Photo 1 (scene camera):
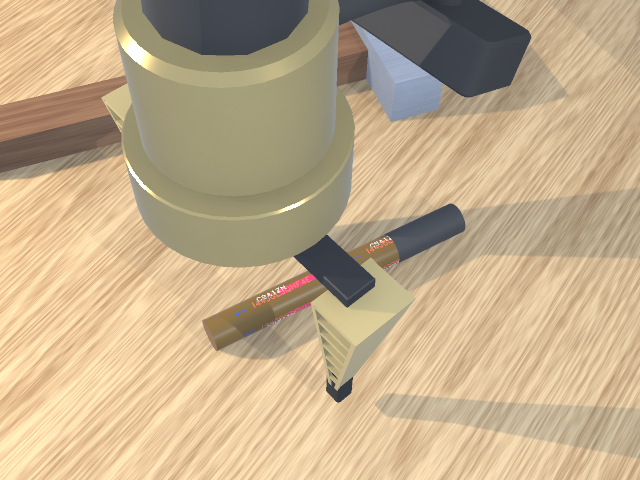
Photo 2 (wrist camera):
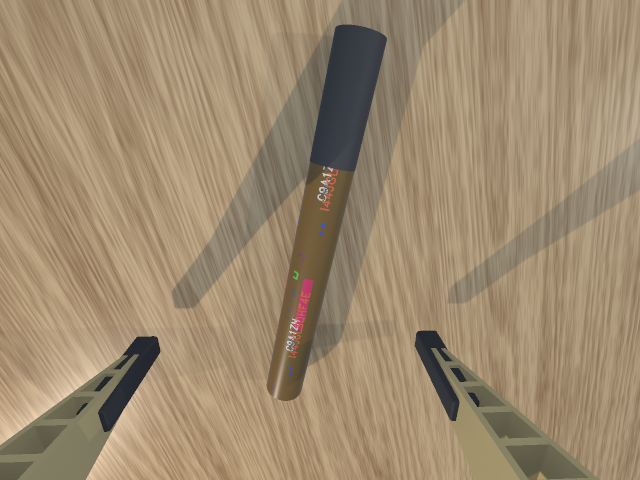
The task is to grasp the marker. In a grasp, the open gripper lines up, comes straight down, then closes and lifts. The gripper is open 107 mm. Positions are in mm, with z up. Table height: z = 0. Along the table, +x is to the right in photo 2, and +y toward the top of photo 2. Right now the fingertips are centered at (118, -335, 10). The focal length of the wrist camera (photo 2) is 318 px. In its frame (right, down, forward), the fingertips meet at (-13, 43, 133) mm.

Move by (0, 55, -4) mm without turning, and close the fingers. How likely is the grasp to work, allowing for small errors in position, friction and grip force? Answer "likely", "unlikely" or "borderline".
likely

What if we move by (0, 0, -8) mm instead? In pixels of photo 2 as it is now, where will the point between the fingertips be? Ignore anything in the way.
(290, 330)
